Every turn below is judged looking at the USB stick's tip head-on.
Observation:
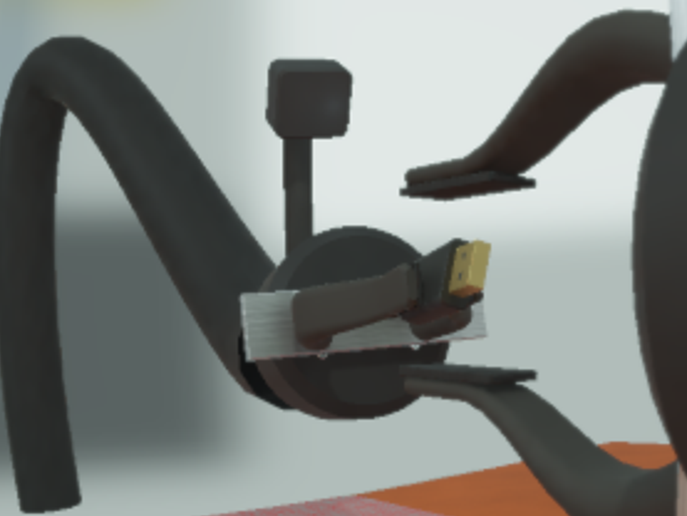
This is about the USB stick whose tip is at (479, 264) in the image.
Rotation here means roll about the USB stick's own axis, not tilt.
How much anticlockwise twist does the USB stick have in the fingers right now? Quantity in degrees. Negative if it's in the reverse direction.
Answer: -20
